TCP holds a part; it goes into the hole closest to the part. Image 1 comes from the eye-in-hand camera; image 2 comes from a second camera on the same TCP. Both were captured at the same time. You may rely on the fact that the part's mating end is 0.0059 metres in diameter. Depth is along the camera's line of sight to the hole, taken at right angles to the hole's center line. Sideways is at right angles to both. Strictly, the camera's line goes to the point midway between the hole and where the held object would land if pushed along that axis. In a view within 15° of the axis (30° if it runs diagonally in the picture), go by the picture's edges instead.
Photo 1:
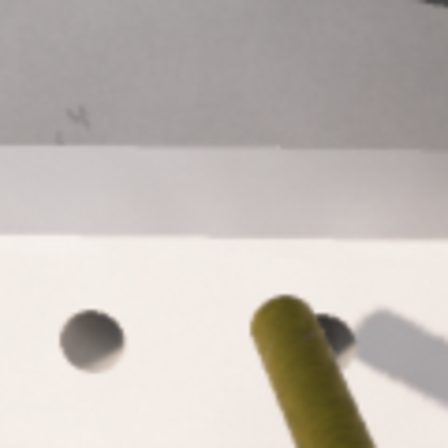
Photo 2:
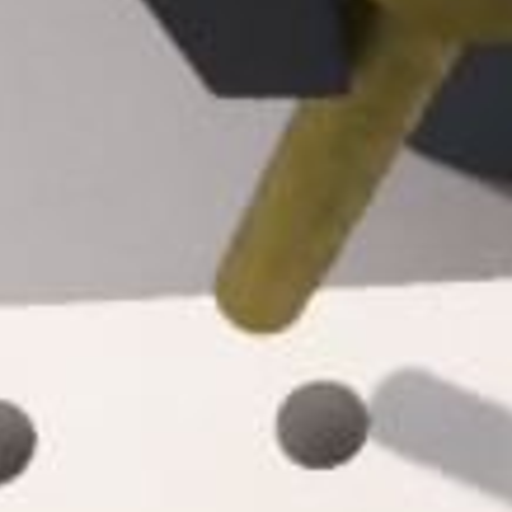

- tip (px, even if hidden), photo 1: [282, 323]
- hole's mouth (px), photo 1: [322, 345]
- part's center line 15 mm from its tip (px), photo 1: [314, 398]
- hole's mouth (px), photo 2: [322, 424]
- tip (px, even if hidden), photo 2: [259, 291]
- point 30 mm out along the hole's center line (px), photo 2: [241, 244]
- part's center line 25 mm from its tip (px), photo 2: [325, 168]
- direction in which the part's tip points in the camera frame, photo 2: [-0.28, 0.20, 0.94]
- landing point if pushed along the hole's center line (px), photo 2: [285, 348]
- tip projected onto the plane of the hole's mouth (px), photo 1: [296, 289]

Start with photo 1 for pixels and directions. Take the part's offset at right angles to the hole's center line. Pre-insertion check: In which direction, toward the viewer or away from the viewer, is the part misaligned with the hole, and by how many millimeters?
Toward the viewer, 4.2 mm

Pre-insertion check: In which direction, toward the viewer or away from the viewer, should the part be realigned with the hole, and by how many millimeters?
Away from the viewer, 4.2 mm

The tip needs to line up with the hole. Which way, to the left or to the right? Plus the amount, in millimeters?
4.1 mm right

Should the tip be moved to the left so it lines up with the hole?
no

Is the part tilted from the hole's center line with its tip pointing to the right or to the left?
left

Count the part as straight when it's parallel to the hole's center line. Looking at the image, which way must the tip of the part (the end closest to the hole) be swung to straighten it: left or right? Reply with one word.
right

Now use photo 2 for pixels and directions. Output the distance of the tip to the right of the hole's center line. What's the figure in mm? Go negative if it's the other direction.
-0.2
